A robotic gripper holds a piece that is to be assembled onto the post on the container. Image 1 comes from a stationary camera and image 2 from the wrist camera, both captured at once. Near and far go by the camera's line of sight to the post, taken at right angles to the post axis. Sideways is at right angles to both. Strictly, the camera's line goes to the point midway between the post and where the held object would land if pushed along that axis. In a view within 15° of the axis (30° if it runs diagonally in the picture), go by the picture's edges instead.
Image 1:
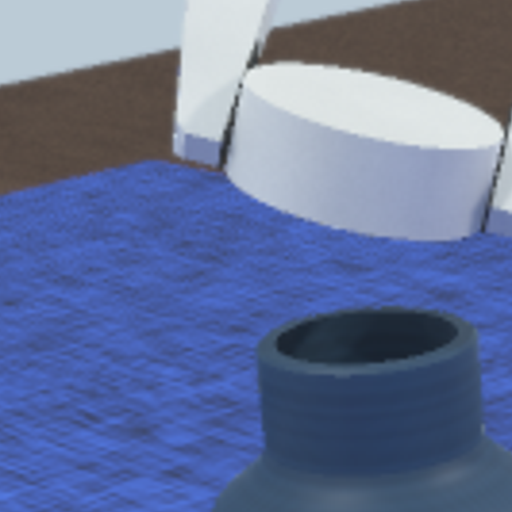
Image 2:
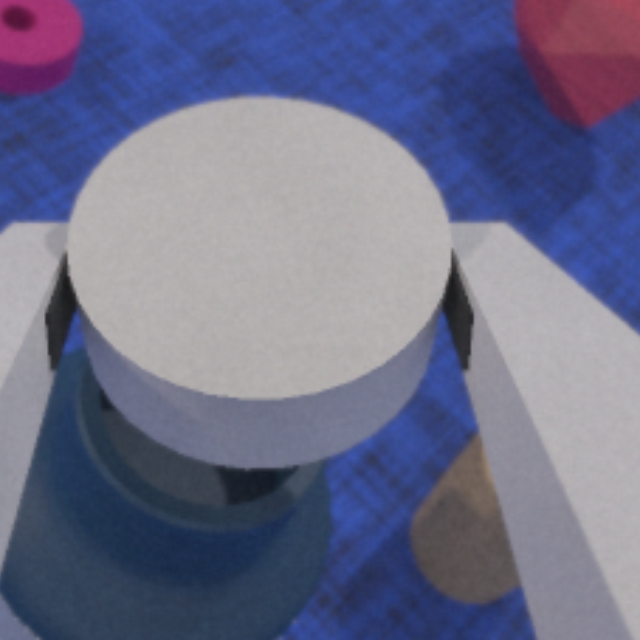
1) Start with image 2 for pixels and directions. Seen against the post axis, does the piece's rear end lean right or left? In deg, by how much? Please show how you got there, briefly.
Lower end at (259, 312)
10 mm back along its center line: (259, 259)
If it were straight, that would be at (285, 262)
The difference has a component of 24.9 px left
At about 9.32 px/mm, that's 24.9 / 9.32 = 2.7 mm
Its rear end leans asin(2.7 / 10) = 16° that way, so its lower end points right
Final answer: left, 16°
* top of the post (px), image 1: (366, 336)
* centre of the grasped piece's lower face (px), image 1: (354, 196)
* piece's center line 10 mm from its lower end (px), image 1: (368, 133)
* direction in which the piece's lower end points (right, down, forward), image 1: [-0.22, 0.90, 0.38]
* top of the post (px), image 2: (208, 403)
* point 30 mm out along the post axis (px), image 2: (277, 272)
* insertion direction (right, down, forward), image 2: [-0.29, 0.56, 0.78]
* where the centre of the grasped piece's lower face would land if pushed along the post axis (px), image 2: (210, 405)
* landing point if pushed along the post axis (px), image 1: (365, 336)
